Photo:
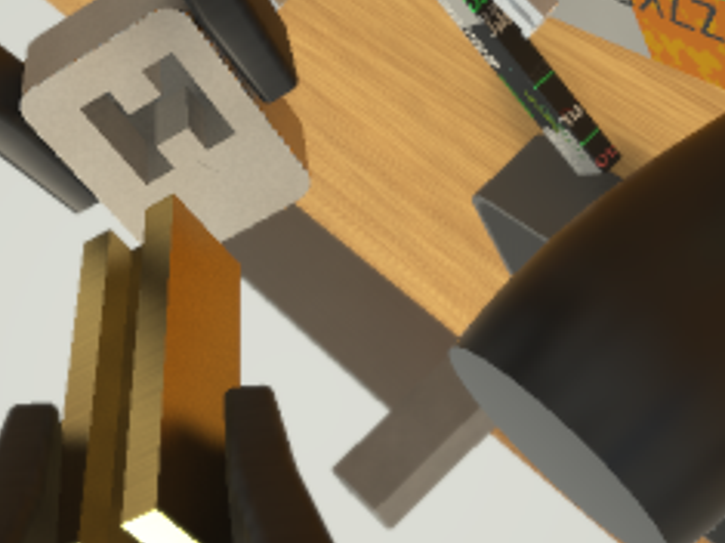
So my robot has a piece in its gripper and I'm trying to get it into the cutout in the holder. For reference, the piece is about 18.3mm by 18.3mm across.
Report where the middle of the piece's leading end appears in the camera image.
(162, 253)
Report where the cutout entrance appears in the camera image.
(158, 121)
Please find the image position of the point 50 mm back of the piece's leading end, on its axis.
(148, 492)
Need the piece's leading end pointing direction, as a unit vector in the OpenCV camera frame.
[-0.02, -0.74, 0.67]
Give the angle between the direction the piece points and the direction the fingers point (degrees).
19°
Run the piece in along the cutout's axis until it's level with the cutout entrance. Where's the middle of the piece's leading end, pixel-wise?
(161, 183)
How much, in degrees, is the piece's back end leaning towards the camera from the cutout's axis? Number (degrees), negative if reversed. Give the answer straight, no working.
-2
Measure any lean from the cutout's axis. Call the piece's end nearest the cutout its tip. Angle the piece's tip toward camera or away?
away
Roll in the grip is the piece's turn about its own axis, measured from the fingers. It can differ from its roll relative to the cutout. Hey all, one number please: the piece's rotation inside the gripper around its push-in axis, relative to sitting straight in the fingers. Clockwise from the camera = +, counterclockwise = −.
-31°
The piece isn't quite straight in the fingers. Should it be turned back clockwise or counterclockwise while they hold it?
It should be turned back clockwise, 31 degrees.
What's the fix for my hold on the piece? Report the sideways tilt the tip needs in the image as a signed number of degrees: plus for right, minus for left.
-3°
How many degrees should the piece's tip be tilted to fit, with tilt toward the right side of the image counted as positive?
-3°
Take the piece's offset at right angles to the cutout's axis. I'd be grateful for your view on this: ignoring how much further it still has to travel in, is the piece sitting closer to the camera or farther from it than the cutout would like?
farther
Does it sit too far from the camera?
Yes.
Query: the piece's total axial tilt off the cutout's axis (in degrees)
4°
